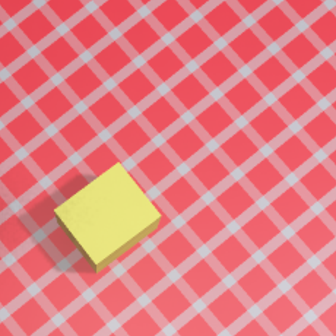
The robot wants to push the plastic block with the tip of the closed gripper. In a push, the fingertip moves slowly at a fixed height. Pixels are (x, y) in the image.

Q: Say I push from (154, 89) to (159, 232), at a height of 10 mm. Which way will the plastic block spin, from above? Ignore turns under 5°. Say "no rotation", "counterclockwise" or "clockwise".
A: clockwise

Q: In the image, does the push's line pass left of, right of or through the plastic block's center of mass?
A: Right of it
